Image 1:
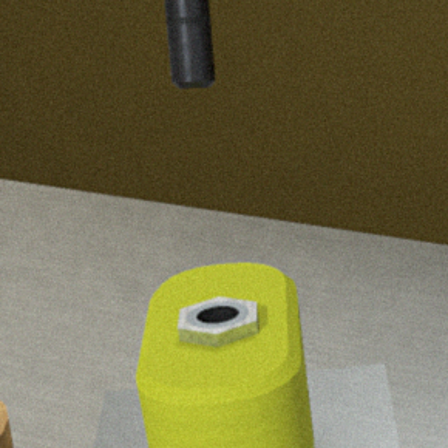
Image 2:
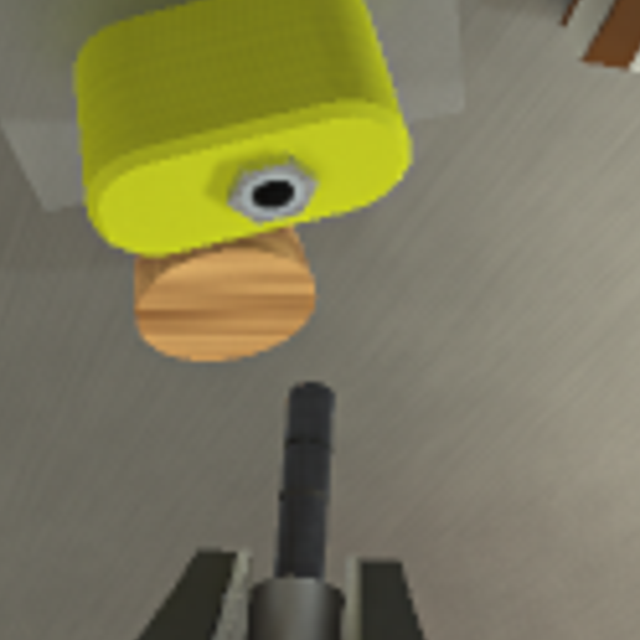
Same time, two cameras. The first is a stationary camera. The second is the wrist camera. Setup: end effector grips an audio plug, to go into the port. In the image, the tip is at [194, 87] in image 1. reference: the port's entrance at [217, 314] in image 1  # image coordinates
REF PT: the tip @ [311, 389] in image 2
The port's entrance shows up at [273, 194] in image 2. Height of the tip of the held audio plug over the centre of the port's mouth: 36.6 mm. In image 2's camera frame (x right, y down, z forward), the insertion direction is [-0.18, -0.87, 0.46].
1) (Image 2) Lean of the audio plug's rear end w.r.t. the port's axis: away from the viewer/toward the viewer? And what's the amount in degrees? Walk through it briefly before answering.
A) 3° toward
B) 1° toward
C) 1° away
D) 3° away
If it were straight, the audio plug would be seen about 58° from end-on
It's seen about 57° from end-on
Its rear end leans 58 - 57 = 1° toward the viewer, so its tip points away from the viewer
Final answer: B

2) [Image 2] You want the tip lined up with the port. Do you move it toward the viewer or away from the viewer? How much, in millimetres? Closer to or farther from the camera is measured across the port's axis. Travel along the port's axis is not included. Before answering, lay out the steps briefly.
Image 2: tip at [311, 389], port at [273, 194]
Image 1: tip at [194, 87], port at [217, 314]
Let g be the gap along the axis, d the offset away from image 2's camera, and s the offset to the right in image 2
s ≈ -0.5 mm
In image 2 it looks 26.6 mm out along the axis: 0.75 g + 0.66 d = 26.6
In image 1 it looks 1.5 mm across the axis (right is positive): -0.99 d - 0.12 s = 1.5
Solving: g = 36.7 mm, d = -1.5 mm
Final answer: Away, 1.5 mm

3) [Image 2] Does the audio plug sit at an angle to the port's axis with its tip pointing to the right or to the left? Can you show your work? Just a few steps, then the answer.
Tip at [311, 389]
30 mm back along its center line: [297, 596]
If it were straight, that would be at [355, 593]
The difference has a component of 57.3 px to the left
At about 8.14 px/mm, that's 57.3 / 8.14 = 7.0 mm
Its rear end leans asin(7.0 / 30) = 13° that way, so its tip points to the right
Final answer: Right
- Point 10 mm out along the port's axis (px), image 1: [209, 257]
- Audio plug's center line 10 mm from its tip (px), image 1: [188, 17]
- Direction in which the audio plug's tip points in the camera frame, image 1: [0.03, 0.97, 0.25]
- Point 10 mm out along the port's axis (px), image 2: [284, 244]
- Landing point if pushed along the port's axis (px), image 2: [268, 189]
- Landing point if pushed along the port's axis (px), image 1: [227, 312]

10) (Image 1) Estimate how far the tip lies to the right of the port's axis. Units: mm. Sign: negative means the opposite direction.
+1.5

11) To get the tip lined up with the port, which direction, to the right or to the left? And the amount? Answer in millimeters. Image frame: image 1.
Left, 1.5 mm
